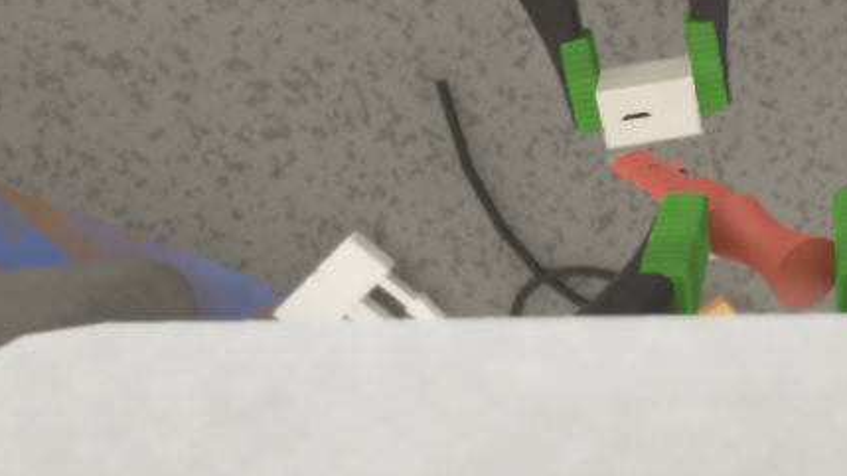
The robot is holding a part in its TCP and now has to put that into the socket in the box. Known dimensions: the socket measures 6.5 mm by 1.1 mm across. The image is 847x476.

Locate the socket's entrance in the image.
[636, 116]
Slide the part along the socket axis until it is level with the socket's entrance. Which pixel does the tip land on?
[626, 108]
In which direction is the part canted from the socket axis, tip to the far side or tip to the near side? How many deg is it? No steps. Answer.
far side, 9.2 degrees
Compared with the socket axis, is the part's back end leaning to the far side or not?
no
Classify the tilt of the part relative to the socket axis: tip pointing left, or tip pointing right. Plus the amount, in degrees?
left, 25.9 degrees
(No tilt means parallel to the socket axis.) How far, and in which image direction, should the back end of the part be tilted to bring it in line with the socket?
25.9° to the left
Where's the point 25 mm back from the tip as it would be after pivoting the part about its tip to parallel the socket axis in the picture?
[611, 220]
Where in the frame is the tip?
[620, 154]
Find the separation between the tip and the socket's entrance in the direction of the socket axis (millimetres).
23.5 mm
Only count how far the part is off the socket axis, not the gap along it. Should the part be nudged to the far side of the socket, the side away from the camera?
Yes
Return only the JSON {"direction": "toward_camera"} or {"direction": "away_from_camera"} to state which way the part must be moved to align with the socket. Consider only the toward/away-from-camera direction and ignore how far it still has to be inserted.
{"direction": "away_from_camera"}
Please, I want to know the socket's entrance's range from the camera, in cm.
18.2 cm
